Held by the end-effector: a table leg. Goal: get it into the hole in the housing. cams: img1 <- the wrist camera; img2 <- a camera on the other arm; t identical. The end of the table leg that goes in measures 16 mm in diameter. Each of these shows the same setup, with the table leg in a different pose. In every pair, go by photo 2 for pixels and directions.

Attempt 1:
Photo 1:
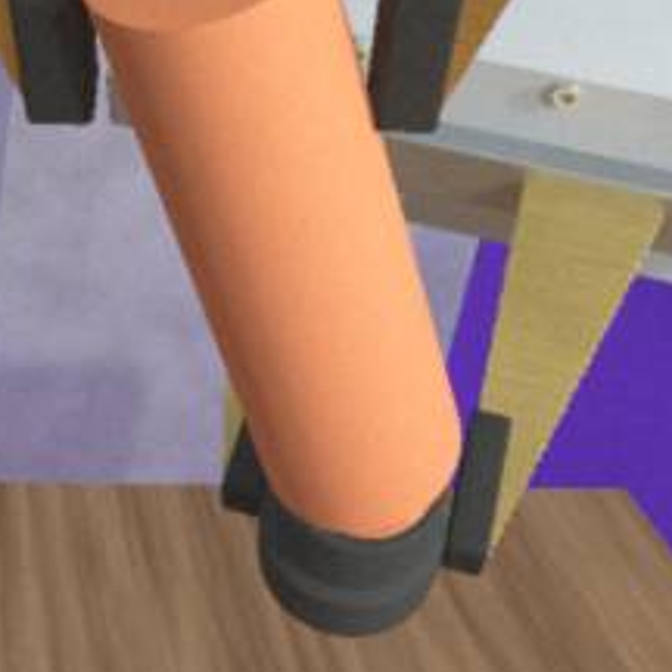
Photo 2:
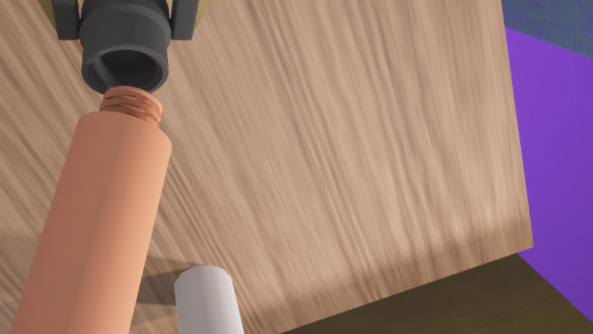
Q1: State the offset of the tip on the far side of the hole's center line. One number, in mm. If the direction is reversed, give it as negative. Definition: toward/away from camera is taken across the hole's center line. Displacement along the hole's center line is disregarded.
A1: 4

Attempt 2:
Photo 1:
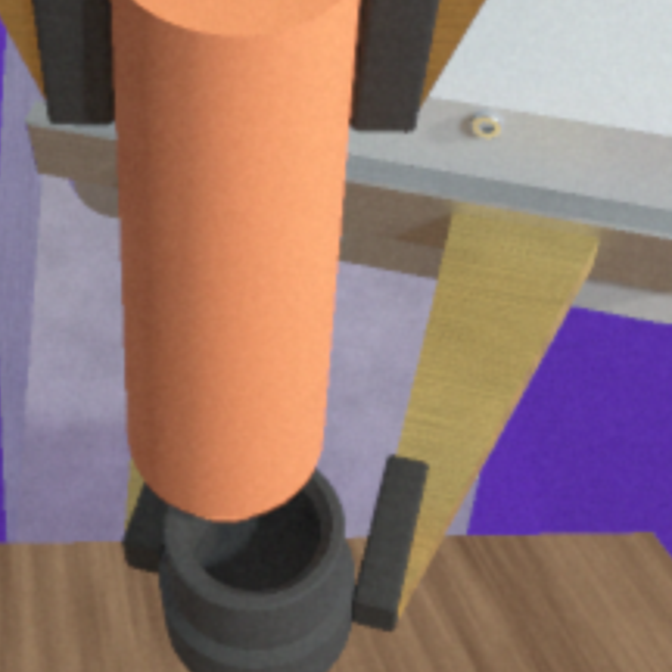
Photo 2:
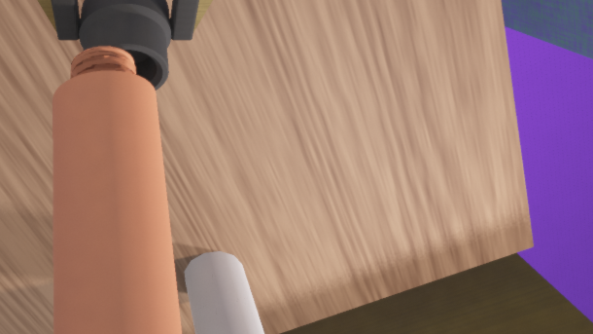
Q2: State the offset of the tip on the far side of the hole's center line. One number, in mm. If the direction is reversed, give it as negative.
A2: -6

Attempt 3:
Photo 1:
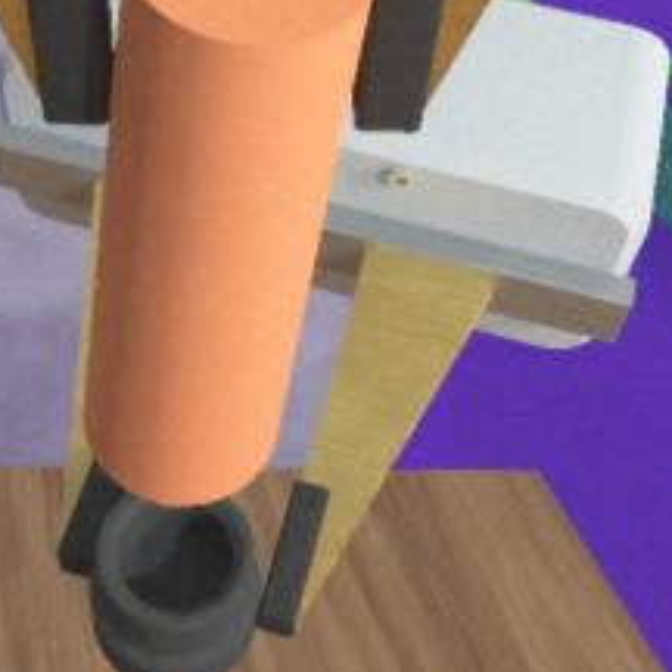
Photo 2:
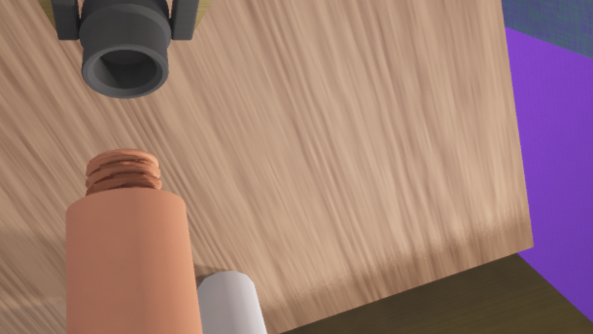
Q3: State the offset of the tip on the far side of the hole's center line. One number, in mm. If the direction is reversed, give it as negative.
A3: -2
